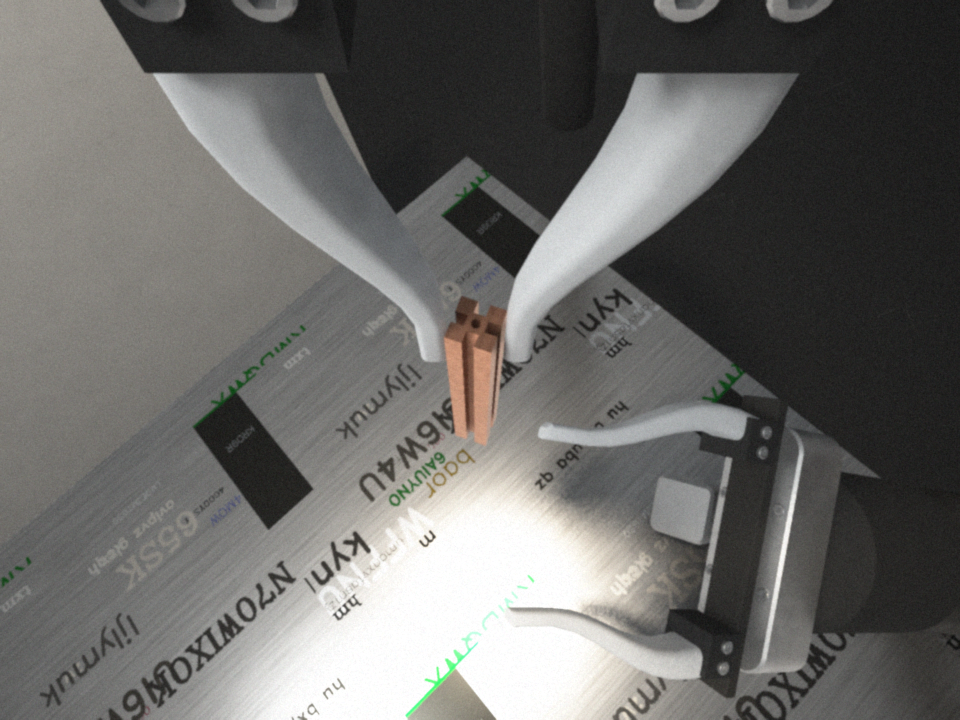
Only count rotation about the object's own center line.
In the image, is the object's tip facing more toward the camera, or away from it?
Away
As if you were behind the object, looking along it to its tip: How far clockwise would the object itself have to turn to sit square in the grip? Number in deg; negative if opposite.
-20
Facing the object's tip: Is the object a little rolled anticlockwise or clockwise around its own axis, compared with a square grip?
Anticlockwise
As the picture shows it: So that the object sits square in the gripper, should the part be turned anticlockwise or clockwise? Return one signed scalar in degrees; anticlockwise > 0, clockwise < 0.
20
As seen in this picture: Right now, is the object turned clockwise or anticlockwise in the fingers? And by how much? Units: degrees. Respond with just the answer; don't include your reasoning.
20° clockwise
